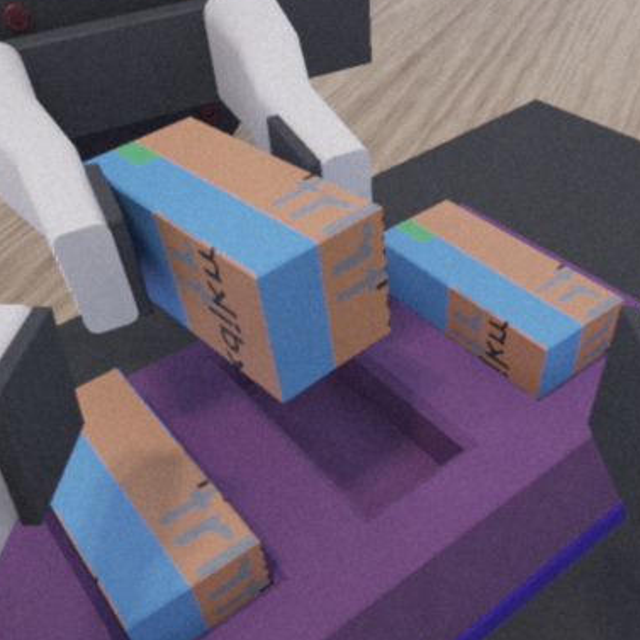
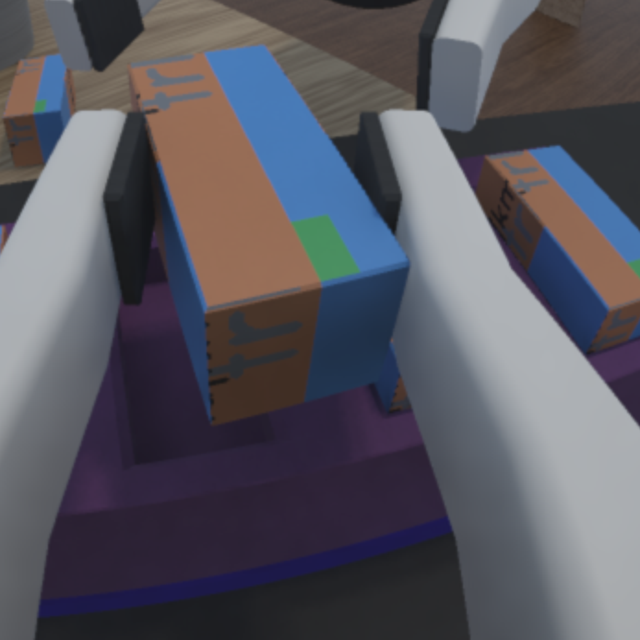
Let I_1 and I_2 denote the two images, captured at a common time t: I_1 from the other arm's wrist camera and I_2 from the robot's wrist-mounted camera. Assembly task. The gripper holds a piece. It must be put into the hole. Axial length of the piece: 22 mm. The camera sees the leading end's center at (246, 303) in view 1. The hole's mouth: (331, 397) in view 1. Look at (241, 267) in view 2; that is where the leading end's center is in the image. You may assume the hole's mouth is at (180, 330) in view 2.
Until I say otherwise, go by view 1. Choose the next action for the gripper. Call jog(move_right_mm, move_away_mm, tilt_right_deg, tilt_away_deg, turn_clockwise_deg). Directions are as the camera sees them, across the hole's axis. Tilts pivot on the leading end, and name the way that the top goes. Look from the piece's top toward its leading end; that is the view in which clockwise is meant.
jog(12.5, -3.5, 2, -2, 4)
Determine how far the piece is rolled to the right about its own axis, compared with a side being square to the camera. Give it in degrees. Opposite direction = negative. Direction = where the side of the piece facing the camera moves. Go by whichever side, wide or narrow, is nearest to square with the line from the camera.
28
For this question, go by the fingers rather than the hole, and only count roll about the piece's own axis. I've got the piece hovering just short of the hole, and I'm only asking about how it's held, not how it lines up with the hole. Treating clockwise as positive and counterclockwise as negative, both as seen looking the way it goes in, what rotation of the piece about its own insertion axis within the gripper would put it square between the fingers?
17°
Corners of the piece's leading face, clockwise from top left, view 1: (122, 277), (218, 228), (390, 333), (283, 405)
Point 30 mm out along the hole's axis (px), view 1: (318, 267)
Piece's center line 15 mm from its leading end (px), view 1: (227, 225)
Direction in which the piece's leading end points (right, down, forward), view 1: [0.10, 0.70, 0.70]
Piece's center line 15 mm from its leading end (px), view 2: (242, 187)
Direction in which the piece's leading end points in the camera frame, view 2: [-0.02, 0.75, 0.66]
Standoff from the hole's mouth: 22.2 mm
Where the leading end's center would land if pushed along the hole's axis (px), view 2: (243, 361)
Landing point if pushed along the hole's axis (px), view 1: (264, 394)
